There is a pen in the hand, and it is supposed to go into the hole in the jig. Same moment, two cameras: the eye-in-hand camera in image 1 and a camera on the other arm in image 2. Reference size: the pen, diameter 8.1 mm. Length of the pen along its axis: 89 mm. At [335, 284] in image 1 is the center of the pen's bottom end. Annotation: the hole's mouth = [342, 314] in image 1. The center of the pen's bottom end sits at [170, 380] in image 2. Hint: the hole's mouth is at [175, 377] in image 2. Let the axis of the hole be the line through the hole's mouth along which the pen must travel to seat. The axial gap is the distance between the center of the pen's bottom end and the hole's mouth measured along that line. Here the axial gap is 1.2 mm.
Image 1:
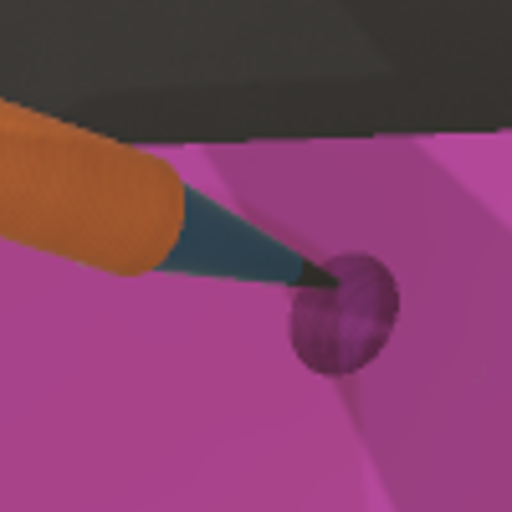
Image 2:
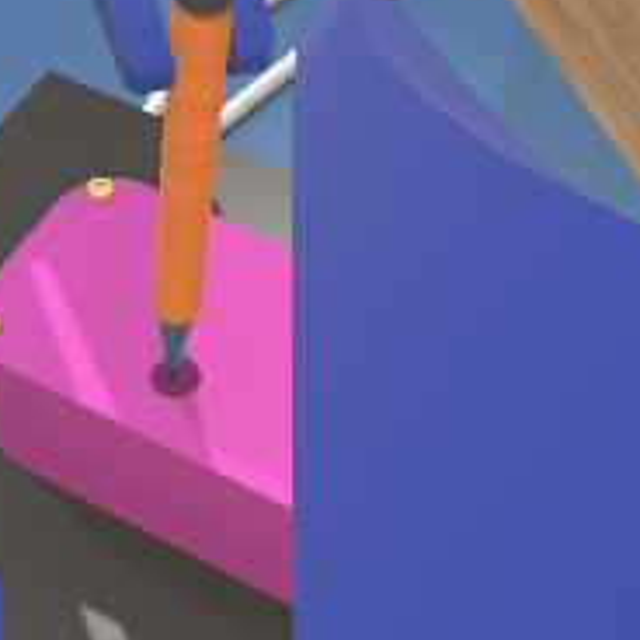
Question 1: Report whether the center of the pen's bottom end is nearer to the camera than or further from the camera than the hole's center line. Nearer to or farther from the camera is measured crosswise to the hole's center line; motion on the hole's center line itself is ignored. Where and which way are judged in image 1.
Further
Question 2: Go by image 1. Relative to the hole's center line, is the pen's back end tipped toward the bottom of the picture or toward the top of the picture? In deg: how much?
6° down
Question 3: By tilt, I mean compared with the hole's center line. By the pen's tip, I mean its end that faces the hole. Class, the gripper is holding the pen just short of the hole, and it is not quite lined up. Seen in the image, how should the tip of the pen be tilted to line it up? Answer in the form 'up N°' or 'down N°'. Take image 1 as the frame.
down 6°
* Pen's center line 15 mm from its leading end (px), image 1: [180, 230]
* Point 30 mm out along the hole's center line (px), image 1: [45, 161]
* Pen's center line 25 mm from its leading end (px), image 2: [178, 280]
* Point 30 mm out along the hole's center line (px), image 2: [168, 263]
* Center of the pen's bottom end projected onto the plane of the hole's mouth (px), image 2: [170, 384]
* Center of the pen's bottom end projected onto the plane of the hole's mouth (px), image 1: [346, 289]
